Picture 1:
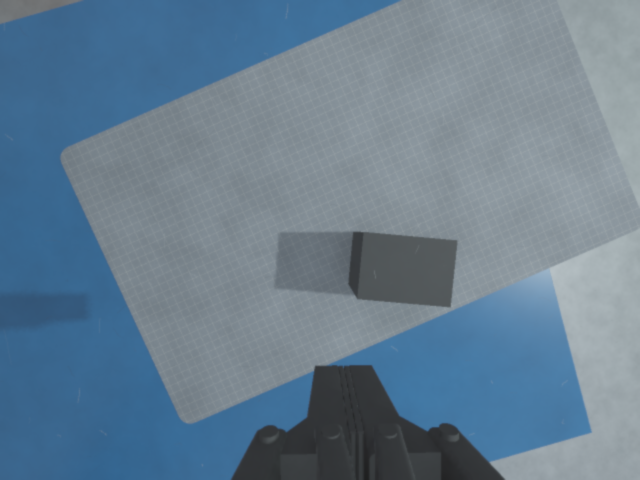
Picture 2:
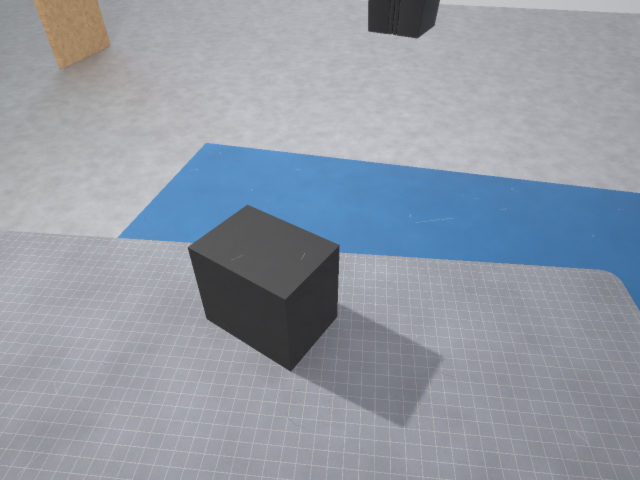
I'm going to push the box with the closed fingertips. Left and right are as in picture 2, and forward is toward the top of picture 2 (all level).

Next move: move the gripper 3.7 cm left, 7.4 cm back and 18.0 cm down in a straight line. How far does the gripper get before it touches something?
All the way
